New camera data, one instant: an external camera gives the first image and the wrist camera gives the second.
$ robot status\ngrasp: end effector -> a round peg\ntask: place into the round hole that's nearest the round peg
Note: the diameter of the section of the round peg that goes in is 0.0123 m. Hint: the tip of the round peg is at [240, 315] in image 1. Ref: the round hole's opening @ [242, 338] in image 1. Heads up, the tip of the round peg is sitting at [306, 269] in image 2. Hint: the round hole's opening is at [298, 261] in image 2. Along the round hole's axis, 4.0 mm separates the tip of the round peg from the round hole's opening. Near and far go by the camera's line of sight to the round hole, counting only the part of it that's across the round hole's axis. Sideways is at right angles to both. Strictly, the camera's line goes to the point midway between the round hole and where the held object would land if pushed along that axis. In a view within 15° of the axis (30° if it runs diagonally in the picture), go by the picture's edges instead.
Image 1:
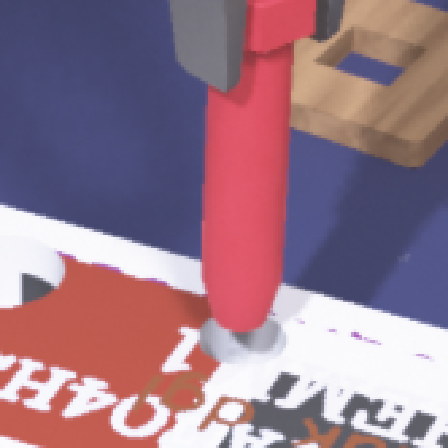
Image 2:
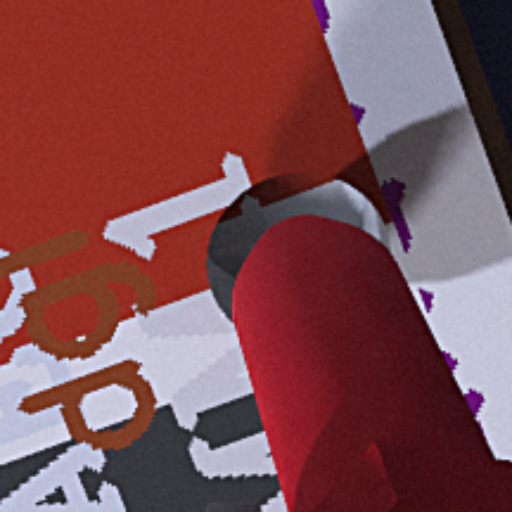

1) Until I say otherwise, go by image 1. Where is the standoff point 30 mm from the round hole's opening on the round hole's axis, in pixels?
[249, 176]

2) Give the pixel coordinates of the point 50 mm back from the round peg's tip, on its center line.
[252, 35]

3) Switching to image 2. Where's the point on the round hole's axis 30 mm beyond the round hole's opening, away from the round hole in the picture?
[357, 415]

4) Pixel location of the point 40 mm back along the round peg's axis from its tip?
[394, 496]

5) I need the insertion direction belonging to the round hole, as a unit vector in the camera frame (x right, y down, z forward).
[0.00, -0.21, 0.98]

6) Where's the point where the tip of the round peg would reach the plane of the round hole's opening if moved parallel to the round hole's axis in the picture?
[299, 251]

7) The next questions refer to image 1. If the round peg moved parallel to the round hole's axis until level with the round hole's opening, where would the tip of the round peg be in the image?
[239, 336]

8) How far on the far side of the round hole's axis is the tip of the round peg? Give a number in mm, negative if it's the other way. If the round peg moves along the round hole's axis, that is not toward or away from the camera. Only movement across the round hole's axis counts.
0.5

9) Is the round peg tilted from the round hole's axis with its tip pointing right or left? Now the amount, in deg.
0 degrees
